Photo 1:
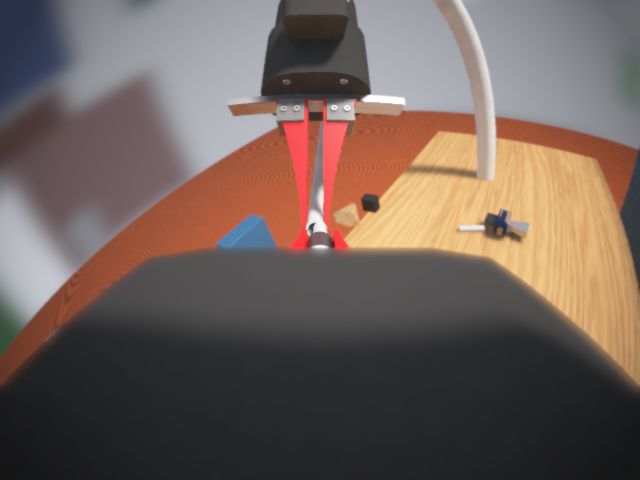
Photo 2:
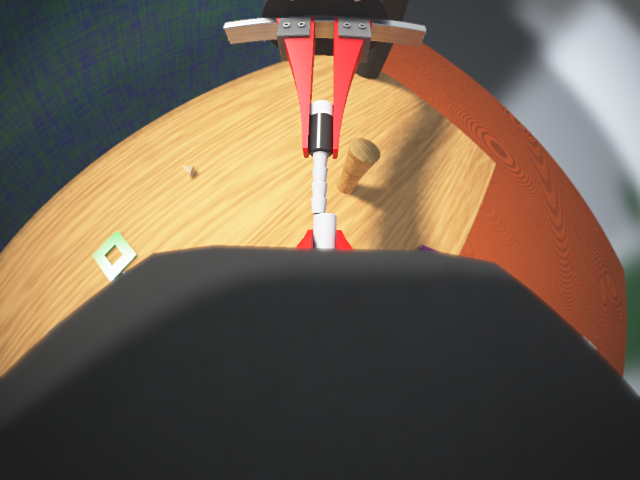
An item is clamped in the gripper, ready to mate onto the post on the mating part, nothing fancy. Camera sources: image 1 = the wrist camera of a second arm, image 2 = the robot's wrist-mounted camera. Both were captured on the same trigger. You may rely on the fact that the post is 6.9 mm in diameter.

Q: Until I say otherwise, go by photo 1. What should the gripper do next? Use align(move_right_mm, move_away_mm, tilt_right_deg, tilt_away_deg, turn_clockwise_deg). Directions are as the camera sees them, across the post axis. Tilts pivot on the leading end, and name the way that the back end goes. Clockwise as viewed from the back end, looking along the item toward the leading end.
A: align(2.7, -2.2, 0, 0, 0)

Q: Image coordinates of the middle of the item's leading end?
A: [314, 229]

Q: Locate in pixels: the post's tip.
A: [319, 225]

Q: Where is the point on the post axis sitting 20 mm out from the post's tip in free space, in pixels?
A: [319, 216]

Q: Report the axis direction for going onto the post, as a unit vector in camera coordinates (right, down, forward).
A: [0.00, 0.33, -0.95]

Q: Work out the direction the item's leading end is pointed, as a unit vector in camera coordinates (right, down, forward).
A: [0.00, 0.33, -0.95]

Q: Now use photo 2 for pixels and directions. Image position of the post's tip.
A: [318, 213]

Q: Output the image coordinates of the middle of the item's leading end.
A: [325, 215]

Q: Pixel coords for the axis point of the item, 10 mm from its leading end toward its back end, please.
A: [324, 238]

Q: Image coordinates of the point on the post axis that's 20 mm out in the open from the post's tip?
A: [317, 261]

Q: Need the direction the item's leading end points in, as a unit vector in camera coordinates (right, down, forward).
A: [0.03, -1.00, 0.09]

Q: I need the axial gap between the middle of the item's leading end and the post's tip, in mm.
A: 0.1

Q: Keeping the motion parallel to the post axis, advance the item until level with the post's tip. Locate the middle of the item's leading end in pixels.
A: [325, 214]

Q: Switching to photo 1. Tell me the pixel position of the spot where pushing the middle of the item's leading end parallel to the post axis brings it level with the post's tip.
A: [314, 229]
